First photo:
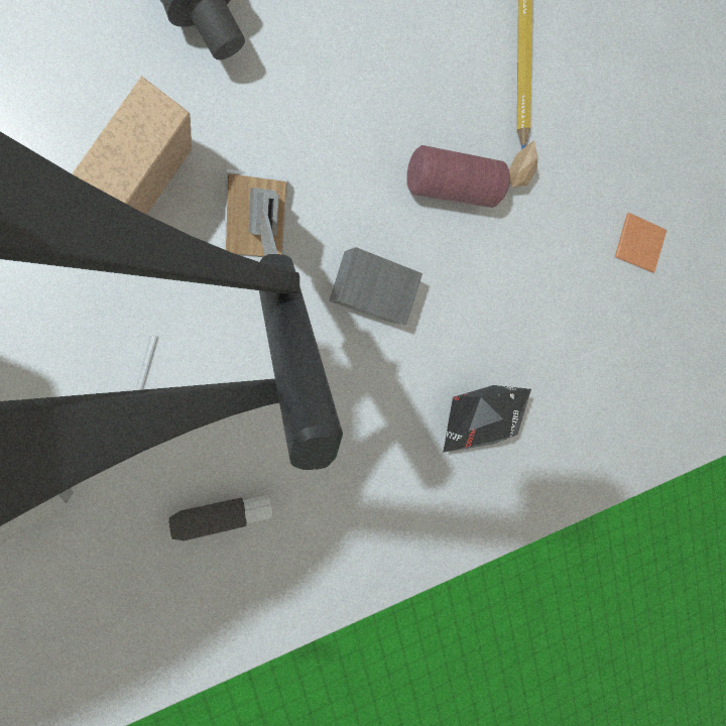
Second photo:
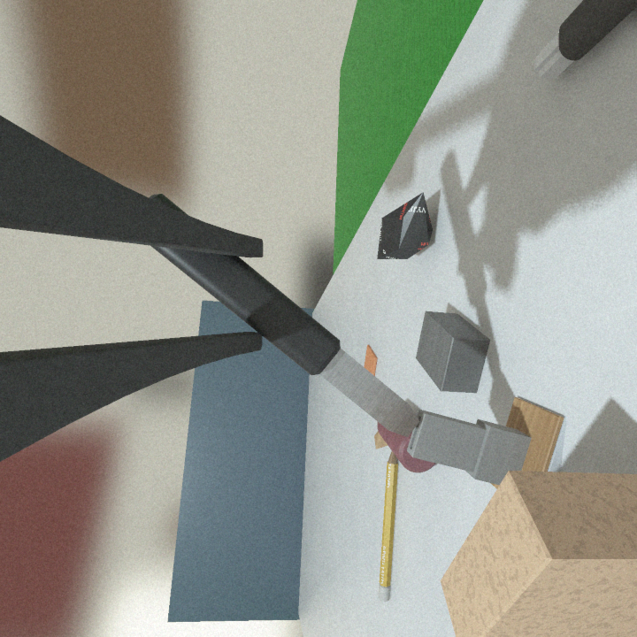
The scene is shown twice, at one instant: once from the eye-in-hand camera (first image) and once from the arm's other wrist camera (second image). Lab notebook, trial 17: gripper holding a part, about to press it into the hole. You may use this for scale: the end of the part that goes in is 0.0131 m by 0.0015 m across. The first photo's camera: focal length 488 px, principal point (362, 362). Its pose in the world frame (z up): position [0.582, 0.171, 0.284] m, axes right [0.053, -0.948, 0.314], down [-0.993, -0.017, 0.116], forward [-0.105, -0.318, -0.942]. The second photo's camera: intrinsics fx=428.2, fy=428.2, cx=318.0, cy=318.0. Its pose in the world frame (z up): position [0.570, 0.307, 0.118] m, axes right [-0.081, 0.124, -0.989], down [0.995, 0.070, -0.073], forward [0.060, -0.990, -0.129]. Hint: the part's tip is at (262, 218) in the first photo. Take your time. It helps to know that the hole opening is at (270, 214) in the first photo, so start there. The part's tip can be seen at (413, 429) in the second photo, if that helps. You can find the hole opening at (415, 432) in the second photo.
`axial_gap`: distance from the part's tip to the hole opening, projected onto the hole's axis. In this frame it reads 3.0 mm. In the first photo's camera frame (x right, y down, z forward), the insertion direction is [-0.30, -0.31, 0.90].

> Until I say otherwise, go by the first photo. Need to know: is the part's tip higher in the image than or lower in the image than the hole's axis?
Lower
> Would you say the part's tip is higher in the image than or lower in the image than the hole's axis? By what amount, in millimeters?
Lower, 1.6 mm
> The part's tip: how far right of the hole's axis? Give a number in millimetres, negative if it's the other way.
-4.1
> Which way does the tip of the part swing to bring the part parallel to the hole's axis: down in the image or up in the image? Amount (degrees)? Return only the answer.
Down, 23°
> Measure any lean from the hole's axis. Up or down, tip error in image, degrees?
Up 23°
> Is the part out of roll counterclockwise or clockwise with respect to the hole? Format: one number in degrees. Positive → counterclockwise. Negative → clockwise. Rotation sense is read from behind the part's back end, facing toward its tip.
1
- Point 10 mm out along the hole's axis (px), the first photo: (273, 215)
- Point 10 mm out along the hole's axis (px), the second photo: (392, 426)
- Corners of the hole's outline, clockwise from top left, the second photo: (419, 415), (421, 417), (411, 449), (409, 447)
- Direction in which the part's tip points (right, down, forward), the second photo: [0.77, 0.63, 0.11]
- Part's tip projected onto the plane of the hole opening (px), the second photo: (420, 430)
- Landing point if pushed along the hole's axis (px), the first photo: (261, 218)
